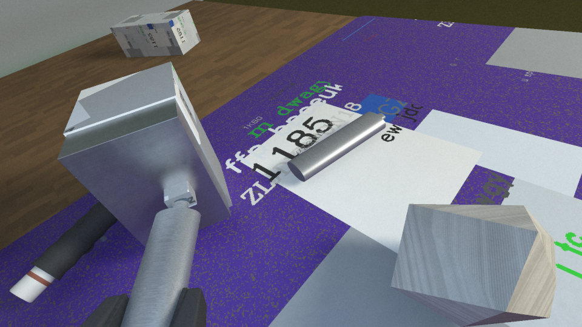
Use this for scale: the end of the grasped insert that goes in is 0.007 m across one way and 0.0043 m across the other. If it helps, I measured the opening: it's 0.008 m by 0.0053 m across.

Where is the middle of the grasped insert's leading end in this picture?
(181, 203)
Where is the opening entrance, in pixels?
(180, 202)
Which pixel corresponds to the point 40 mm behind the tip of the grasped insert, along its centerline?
(159, 292)
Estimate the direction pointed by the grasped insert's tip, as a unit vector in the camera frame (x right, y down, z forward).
[-0.07, -0.70, 0.71]
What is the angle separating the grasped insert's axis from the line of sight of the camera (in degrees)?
53°
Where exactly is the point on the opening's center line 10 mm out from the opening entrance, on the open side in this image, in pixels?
(182, 218)
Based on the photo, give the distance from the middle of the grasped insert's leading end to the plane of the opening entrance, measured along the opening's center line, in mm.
1.6 mm
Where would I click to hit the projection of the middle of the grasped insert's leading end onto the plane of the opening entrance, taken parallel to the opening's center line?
(181, 200)
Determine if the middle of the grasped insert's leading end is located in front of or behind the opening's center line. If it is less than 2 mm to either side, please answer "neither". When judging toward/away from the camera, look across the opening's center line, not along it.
neither
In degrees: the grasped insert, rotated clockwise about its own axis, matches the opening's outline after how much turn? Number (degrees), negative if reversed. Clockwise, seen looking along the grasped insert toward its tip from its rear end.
-7
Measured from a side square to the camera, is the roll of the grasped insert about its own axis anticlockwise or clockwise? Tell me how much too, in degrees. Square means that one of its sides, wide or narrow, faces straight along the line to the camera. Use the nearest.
anticlockwise, 26°
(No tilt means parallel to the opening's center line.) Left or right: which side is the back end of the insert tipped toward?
Left
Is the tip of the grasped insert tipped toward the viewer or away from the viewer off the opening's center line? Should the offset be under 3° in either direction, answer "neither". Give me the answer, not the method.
toward
